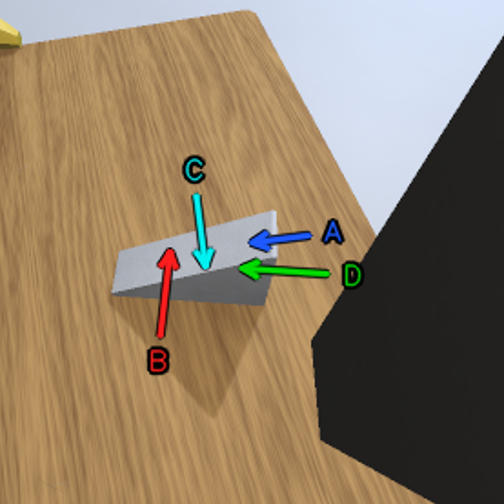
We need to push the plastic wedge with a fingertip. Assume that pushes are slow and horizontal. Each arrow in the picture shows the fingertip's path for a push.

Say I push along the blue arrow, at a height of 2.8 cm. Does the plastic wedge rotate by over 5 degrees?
No.
